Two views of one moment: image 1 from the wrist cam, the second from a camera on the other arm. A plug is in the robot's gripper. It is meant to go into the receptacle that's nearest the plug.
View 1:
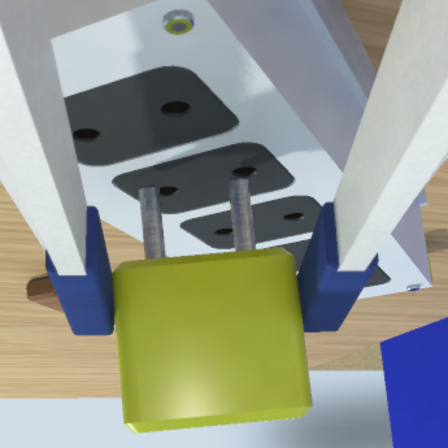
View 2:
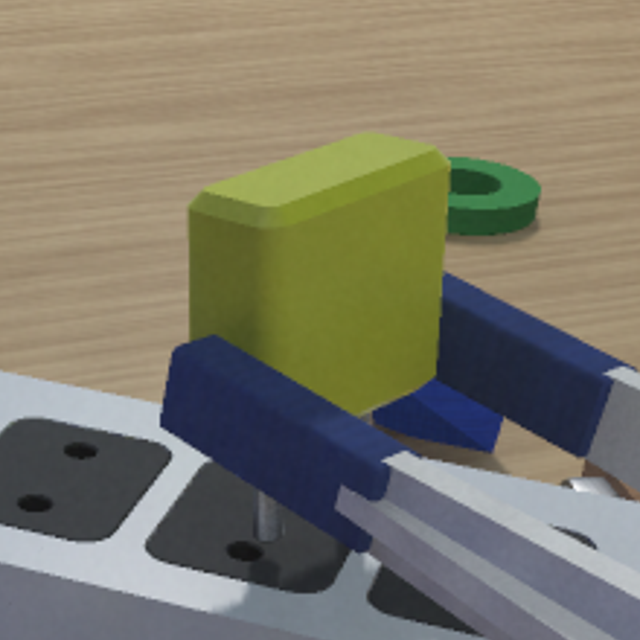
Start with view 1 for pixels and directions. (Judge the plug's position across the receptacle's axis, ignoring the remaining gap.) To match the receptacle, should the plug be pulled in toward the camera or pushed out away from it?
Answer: Pushed out
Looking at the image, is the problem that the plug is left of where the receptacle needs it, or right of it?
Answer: It's left of it.
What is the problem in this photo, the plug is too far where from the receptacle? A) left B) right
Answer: A
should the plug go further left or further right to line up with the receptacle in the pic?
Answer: further right
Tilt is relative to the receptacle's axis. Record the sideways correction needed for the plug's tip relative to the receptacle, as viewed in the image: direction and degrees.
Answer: Right, 1.7°
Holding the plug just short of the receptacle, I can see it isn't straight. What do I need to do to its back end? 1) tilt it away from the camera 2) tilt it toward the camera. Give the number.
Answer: 2
